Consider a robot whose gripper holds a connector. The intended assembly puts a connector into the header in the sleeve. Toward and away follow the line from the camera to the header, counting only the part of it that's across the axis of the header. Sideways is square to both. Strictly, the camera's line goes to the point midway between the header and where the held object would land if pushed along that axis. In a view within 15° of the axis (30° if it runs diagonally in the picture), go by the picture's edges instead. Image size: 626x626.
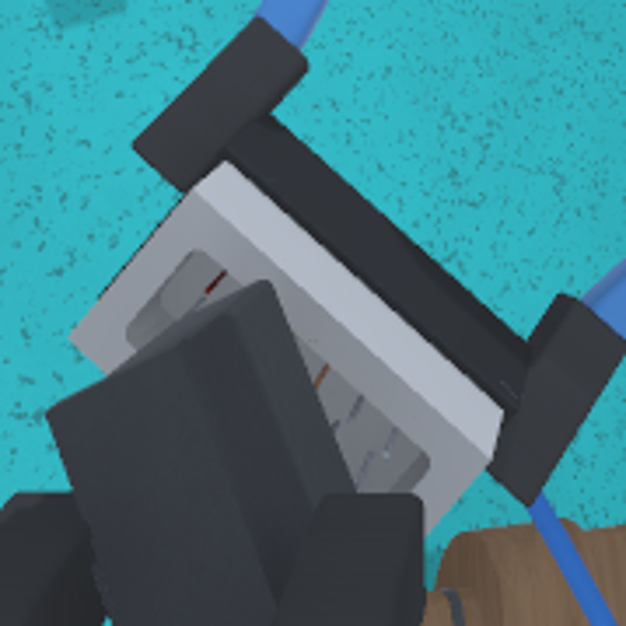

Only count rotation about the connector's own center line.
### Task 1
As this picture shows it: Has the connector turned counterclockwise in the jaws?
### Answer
yes
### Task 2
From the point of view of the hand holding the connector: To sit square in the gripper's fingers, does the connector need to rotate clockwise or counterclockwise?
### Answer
clockwise
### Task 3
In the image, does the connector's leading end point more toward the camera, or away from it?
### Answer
away
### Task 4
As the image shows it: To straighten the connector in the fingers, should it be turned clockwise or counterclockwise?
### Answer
clockwise
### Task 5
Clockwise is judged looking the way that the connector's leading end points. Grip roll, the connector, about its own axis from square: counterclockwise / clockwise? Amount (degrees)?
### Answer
counterclockwise, 26°
